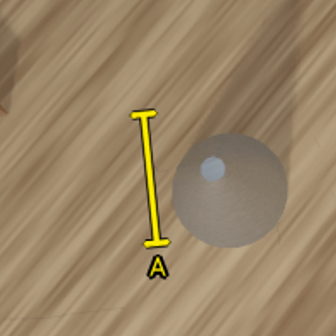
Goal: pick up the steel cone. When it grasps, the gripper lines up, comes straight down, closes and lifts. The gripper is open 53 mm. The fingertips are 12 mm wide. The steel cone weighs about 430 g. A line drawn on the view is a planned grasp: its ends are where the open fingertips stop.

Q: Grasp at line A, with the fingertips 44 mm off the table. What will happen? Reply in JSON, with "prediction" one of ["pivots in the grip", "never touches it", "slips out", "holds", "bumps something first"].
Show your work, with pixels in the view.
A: Open fingertips: (143, 114) and (156, 243)
Way in: clear.
Between the pads: nothing. They close 11 mm to the side of it.
Answer: {"prediction": "never touches it"}
